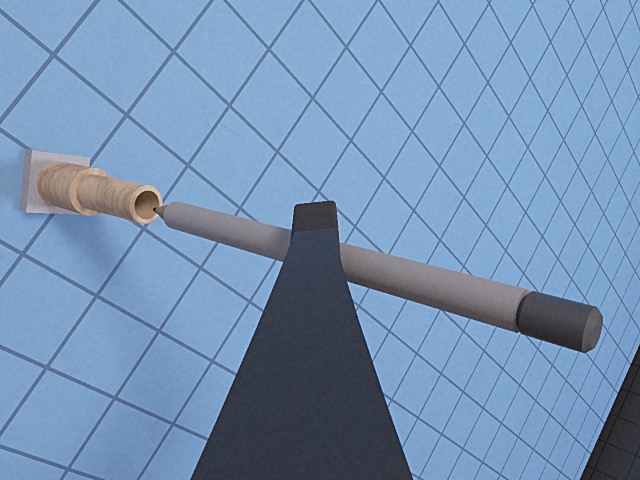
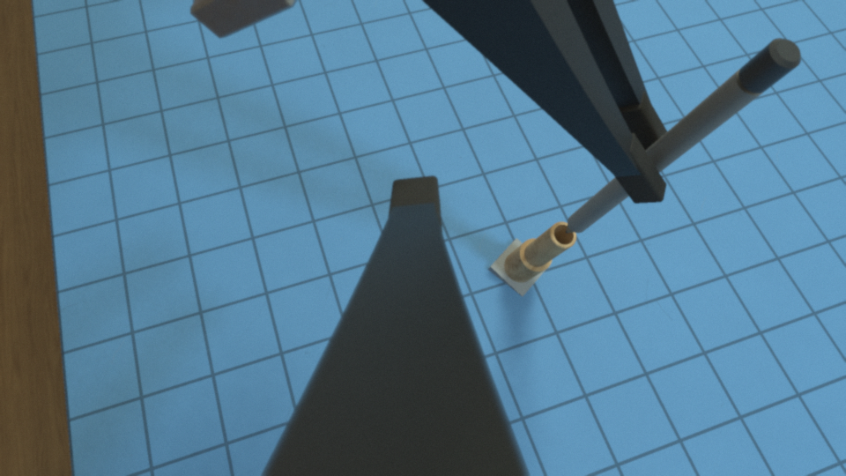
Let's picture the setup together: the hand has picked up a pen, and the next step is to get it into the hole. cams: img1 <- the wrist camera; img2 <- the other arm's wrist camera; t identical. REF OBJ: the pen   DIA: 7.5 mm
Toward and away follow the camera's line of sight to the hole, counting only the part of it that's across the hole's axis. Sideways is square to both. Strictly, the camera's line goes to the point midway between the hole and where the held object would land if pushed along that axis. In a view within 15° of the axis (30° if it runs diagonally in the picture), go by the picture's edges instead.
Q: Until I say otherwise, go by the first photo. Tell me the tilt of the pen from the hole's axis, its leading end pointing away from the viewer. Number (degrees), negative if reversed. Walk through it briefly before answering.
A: Leading end at [153, 209]
50 mm back along its center line: [282, 244]
If it were straight, that would be at [287, 241]
The difference has a component of 4.0 px toward the viewer
At about 2.85 px/mm, that's 4.0 / 2.85 = 1.4 mm
Its tail end leans asin(1.4 / 50) = 2° that way, so its leading end points away from the viewer
=> 2
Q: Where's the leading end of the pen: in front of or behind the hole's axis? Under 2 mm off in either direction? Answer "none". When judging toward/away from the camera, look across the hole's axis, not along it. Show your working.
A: The first photo: leading end at [153, 209], hole at [147, 204]
The second photo: leading end at [566, 232], hole at [563, 234]
Let g be the gap along the axis, d the offset away from the first photo's camera, and s the offset downward in the first photo
s ≈ 0.7 mm
In the first photo it looks 2.0 mm out along the axis: 0.59 g + 0.81 d = 2.0
In the second photo it looks -0.2 mm across the axis (down is positive): 1.0 d + 0.04 s = -0.2
Solving: g = 3.7 mm, d = -0.2 mm
=> none
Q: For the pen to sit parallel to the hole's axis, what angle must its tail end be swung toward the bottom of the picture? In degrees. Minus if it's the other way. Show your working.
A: Leading end at [153, 209]
50 mm back along its center line: [282, 244]
If it were straight, that would be at [287, 241]
The difference has a component of 4.1 px toward the bottom of the picture
At about 4.41 px/mm, that's 4.1 / 4.41 = 0.9 mm
Its tail end leans asin(0.9 / 50) = 1° that way, so its leading end points toward the top of the picture
=> -1
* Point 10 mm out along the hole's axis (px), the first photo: [169, 210]
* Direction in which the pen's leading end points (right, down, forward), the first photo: [-0.76, -0.19, 0.62]
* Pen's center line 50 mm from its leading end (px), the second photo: [629, 180]
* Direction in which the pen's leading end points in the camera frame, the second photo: [-0.18, 0.32, 0.93]
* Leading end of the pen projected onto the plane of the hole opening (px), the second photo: [562, 235]
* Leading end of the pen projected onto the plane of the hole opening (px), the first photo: [145, 207]
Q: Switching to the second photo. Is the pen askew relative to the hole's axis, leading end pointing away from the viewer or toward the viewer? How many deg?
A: Away, 1°
